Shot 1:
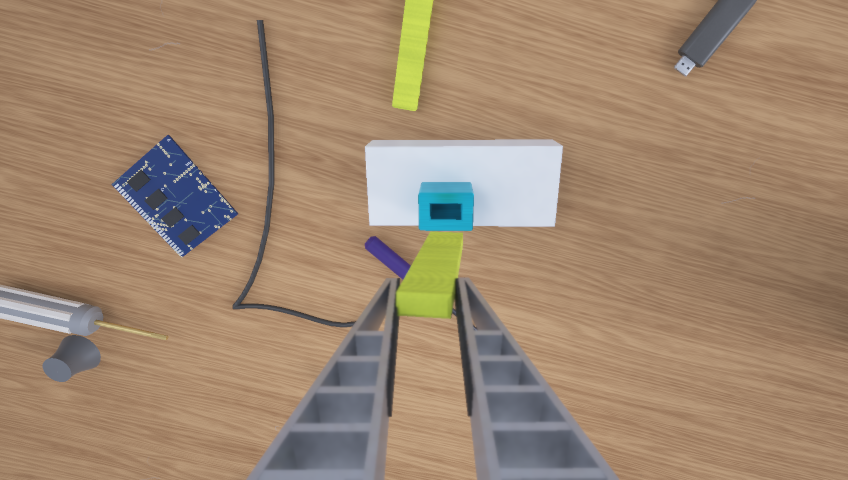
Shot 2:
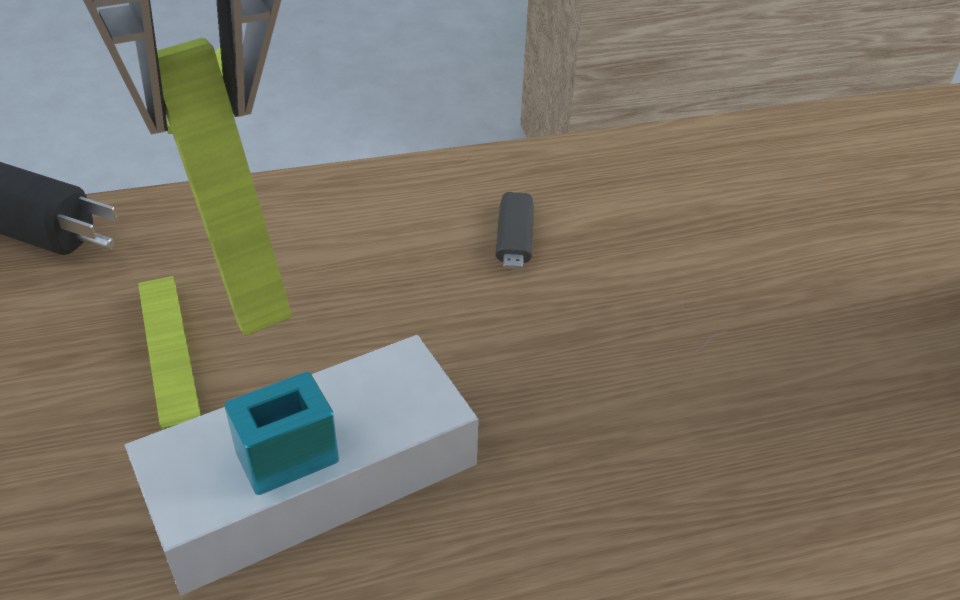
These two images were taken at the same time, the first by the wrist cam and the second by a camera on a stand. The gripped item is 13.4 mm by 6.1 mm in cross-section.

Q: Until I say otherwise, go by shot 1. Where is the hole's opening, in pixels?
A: (445, 212)

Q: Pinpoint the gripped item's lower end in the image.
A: (446, 238)

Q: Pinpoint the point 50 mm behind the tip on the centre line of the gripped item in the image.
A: (434, 274)

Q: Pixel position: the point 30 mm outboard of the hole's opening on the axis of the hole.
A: (445, 232)

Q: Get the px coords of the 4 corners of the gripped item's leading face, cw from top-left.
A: (432, 233), (460, 234), (460, 244), (432, 243)

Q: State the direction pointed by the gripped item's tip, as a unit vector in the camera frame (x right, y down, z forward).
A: [0.12, -0.21, 0.97]

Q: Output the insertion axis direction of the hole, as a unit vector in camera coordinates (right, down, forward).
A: [0.05, -0.35, 0.93]

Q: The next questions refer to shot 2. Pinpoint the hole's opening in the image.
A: (278, 407)

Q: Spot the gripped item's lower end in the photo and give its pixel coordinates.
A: (265, 322)

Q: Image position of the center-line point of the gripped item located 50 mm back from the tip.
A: (213, 157)

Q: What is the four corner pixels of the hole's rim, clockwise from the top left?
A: (248, 407), (298, 388), (308, 407), (258, 426)

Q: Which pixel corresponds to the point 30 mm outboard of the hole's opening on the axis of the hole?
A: (265, 334)

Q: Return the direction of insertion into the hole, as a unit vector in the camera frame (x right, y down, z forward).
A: [-0.03, 0.73, 0.68]

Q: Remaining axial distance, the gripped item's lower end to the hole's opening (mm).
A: 34.9 mm

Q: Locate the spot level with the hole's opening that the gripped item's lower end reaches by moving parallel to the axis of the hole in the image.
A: (281, 408)

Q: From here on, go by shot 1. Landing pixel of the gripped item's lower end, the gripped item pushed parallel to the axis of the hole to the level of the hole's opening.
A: (447, 213)

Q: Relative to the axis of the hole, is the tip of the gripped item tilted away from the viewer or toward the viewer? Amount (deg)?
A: away, 8°

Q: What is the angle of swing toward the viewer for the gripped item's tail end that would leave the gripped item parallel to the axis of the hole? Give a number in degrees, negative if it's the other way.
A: -8

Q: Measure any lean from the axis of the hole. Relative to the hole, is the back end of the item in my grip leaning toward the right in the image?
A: No

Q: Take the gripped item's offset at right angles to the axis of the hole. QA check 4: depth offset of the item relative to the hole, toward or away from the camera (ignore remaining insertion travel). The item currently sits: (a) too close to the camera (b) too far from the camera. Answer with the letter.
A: b

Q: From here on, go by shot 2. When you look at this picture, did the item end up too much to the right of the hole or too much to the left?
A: right

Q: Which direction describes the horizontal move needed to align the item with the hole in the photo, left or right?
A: Left

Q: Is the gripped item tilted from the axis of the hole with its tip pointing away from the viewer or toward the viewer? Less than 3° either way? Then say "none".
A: toward

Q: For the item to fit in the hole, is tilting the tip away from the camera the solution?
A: Yes
